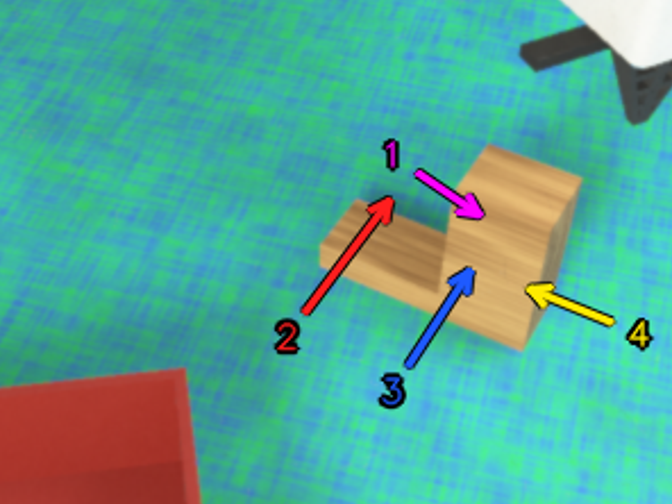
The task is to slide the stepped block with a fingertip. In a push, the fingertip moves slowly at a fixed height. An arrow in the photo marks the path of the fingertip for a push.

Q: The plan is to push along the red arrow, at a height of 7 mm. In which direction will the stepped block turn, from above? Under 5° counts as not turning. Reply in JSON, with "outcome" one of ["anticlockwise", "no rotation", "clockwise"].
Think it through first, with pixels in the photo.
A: The push goes from (305, 311) to (389, 201).
In the photo, it goes mostly up.
The center of mass is at (481, 250). Projected to the push's height, it's at (474, 287).
The push's line passes left of the center of mass.
Pushing up, left of the center of mass, turns it clockwise.
Answer: {"outcome": "clockwise"}
